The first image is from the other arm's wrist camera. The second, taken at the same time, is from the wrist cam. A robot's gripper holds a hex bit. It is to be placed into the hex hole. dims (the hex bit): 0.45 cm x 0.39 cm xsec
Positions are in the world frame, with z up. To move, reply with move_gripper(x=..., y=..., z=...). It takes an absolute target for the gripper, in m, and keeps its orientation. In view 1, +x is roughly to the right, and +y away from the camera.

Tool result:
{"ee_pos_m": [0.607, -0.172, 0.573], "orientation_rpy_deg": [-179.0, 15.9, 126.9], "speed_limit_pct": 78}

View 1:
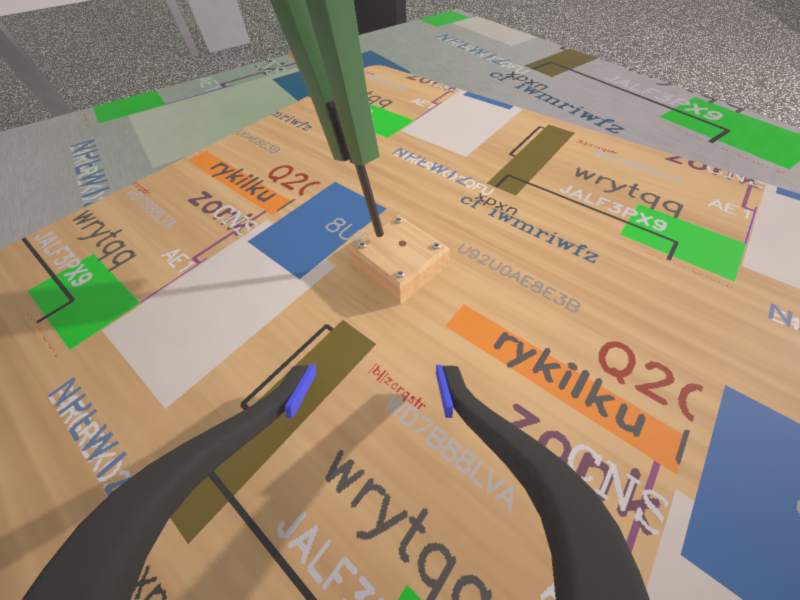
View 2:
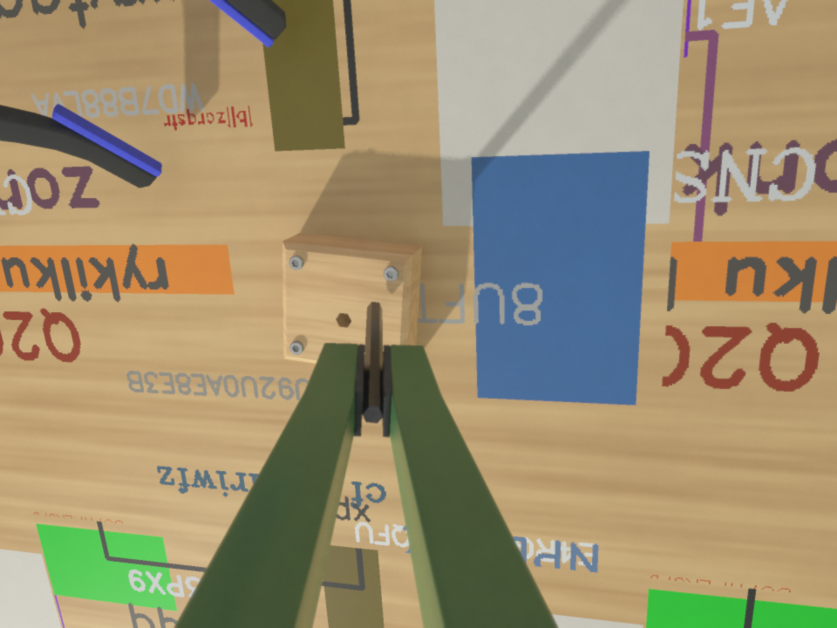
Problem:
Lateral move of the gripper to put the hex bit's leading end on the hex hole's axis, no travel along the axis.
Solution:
move_gripper(x=0.618, y=-0.177, z=0.573)
